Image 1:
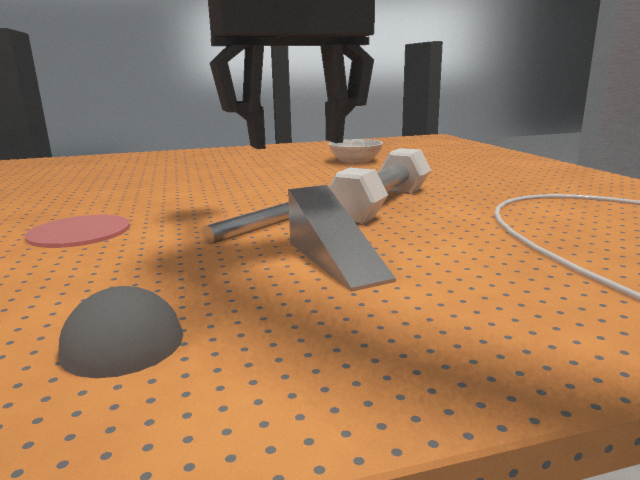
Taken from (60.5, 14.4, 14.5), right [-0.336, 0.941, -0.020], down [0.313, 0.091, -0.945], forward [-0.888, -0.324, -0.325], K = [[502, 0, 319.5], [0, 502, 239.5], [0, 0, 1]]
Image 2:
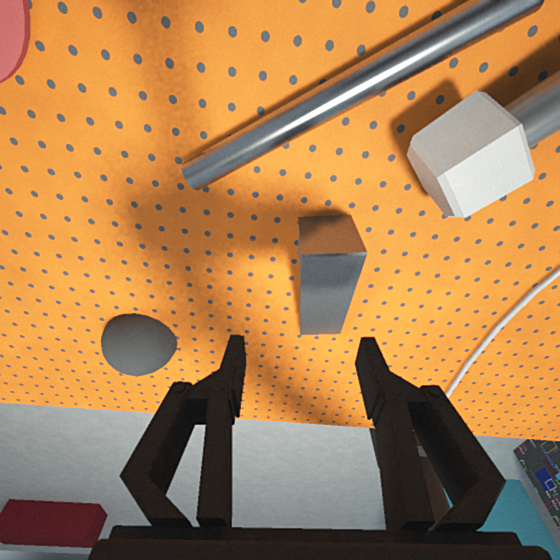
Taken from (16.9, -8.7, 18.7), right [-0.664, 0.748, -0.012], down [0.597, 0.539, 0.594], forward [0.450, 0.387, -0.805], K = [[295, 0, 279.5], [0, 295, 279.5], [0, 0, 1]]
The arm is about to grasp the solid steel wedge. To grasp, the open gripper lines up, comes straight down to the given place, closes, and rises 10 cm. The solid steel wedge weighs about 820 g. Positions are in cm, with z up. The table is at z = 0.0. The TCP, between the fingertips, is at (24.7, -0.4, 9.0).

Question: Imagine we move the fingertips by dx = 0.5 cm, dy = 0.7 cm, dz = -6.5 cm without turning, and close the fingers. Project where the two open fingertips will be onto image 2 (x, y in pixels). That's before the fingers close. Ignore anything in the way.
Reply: (258, 283) and (338, 284)

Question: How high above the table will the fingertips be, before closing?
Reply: 2.5 cm

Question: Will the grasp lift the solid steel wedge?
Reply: No

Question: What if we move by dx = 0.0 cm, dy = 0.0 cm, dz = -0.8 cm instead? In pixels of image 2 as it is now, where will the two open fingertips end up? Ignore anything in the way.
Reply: (247, 336) and (354, 337)

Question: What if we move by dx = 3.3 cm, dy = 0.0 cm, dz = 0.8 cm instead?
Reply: (204, 391) and (310, 393)

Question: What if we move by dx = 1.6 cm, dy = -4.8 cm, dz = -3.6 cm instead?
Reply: (165, 273) and (265, 274)

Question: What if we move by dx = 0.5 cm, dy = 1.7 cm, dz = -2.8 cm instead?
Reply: (267, 328) and (358, 329)
